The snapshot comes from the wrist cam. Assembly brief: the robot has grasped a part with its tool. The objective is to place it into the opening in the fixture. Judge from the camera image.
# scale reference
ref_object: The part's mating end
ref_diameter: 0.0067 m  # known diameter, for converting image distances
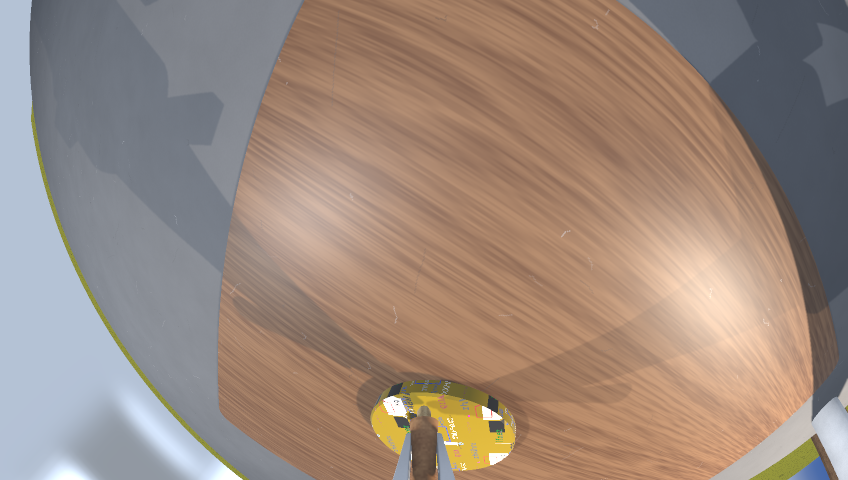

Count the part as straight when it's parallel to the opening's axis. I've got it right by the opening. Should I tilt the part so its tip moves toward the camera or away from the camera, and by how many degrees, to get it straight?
Tip away from the camera, 4°
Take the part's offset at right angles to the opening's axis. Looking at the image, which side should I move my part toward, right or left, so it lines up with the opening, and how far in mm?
Left, 4 mm
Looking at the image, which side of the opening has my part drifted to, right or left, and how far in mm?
Right, 4 mm
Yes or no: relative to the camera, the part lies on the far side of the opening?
No
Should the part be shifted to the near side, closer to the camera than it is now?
No
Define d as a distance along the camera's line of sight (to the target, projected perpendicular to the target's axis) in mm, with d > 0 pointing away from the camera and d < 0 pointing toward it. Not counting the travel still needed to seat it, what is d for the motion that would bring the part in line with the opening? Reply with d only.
15
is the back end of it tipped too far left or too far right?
right
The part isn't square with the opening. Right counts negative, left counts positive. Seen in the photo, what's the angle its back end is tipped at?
-15°
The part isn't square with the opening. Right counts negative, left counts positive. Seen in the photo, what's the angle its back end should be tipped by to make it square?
15°
